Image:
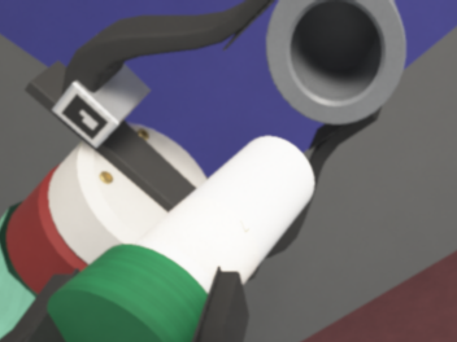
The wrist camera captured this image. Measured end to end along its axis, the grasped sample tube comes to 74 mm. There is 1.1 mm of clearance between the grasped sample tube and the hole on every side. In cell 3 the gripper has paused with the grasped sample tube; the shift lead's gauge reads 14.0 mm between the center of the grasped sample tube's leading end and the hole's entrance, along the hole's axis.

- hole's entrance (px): (335, 55)
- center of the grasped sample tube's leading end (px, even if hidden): (278, 174)
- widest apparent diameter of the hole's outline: 101 px
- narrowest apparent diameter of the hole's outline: 92 px
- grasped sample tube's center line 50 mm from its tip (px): (183, 274)
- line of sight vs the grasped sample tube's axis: 37°
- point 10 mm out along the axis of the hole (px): (335, 65)
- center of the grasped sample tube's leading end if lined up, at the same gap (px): (334, 69)
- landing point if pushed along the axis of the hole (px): (283, 154)
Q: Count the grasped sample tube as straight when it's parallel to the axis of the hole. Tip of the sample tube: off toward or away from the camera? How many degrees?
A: Toward, 5°
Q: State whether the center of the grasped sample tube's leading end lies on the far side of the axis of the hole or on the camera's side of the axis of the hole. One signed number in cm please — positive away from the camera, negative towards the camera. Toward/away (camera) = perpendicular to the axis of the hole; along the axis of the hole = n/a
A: 3.16
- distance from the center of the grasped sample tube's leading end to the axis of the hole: 3.31 cm
